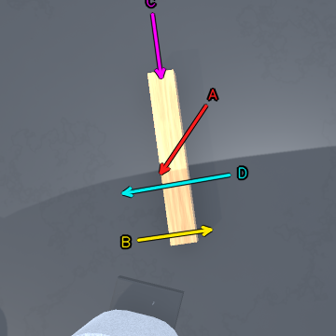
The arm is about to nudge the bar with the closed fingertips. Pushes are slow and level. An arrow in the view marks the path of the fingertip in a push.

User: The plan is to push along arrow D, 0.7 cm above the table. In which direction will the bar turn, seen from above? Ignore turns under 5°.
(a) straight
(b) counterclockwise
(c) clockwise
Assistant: c
